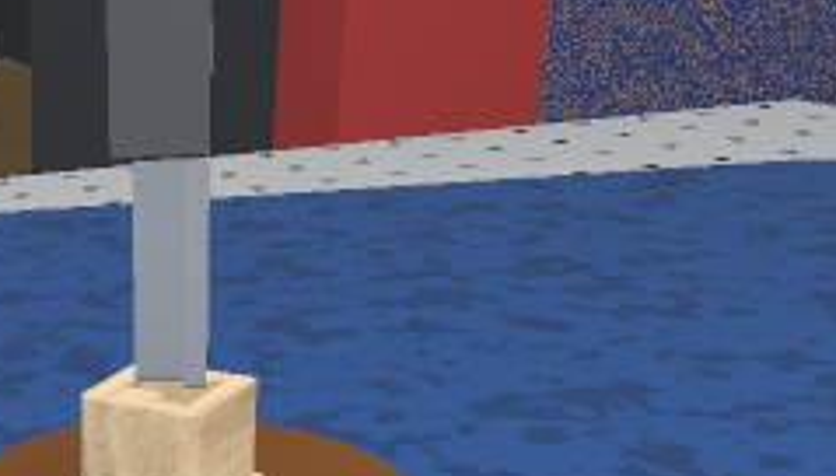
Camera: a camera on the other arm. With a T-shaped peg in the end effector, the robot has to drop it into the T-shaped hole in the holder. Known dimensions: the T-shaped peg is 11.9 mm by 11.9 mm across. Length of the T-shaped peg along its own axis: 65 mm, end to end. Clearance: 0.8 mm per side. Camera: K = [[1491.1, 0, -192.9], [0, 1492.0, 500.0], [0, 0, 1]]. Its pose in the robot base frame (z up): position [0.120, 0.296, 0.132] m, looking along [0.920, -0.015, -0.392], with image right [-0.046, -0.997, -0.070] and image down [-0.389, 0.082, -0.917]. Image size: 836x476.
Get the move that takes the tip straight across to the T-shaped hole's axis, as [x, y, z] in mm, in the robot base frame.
[-0.3, 0.2, 0.0]
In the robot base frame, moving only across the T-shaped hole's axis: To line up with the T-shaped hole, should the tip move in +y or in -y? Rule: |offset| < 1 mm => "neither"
neither
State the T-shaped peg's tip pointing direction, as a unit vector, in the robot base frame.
[0.02, -0.03, -1.00]
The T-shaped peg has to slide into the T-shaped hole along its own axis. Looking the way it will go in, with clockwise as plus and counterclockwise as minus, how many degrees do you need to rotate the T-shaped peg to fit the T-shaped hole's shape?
+26°
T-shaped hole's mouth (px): [169, 387]
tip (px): [170, 377]
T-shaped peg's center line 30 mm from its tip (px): [171, 204]
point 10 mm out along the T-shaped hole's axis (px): [170, 331]
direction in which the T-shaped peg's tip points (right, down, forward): [0.10, 0.91, 0.41]
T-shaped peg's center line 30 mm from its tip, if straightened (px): [175, 203]
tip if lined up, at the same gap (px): [169, 377]
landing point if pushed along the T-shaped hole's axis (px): [170, 386]
